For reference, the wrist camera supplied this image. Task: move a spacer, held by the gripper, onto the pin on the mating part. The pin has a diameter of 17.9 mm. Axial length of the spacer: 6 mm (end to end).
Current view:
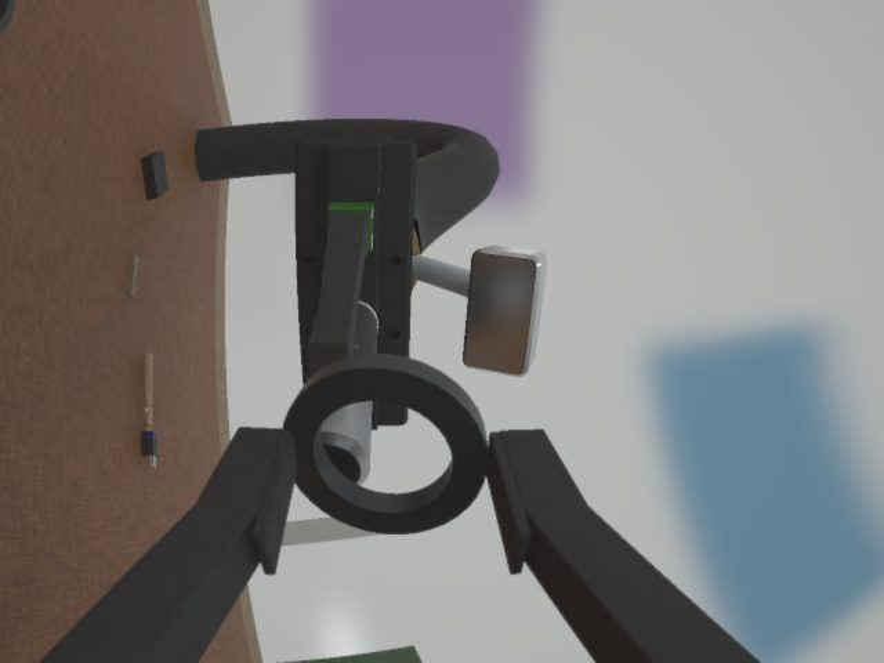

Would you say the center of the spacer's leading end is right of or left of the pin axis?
Right
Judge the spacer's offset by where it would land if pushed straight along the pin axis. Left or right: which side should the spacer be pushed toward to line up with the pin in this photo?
left
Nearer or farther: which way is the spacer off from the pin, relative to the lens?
Nearer
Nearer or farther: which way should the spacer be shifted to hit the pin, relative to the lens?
Farther
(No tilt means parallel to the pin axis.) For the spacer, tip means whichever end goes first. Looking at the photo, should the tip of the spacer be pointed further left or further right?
It should be pointed further left.
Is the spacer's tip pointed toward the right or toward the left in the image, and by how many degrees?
Toward the right, 9°
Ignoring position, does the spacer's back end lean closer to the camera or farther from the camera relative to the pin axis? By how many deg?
Farther, 2 degrees
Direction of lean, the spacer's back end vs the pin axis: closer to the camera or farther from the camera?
Farther
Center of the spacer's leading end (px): (386, 443)
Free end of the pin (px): (329, 470)
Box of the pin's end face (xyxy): [298, 444, 360, 493]
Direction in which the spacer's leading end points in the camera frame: [0.05, -0.39, 0.92]
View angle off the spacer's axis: 37 degrees
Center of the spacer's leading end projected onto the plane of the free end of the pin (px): (386, 428)
